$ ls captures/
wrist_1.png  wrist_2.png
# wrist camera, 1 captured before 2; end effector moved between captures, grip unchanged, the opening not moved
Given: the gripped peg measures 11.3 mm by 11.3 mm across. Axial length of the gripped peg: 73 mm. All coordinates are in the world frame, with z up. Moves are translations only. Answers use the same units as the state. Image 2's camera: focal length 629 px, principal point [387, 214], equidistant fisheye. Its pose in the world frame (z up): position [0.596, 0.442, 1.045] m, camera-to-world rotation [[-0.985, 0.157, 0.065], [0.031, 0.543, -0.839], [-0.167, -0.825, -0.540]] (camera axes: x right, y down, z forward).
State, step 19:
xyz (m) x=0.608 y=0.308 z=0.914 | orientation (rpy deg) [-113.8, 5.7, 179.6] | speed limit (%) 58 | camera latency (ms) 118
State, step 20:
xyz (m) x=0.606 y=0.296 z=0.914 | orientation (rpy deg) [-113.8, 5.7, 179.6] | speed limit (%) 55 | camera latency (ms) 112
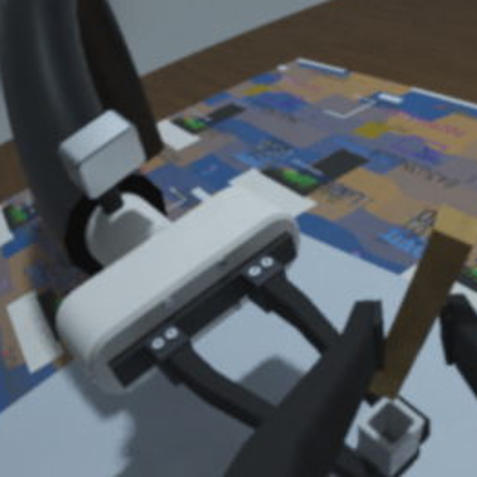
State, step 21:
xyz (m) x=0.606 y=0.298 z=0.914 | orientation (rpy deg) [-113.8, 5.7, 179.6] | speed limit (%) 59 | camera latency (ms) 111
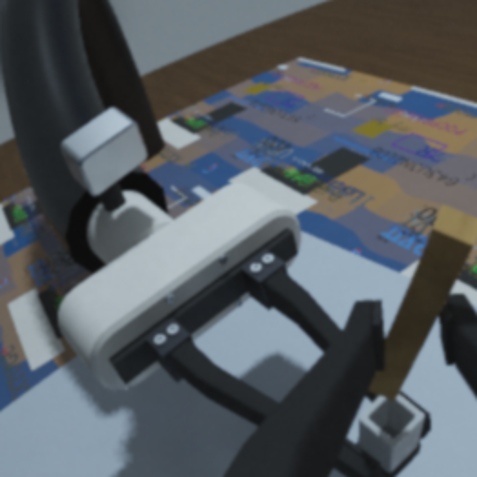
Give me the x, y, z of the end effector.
x=0.606 y=0.298 z=0.914
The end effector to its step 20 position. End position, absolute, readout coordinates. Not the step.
x=0.606 y=0.296 z=0.914
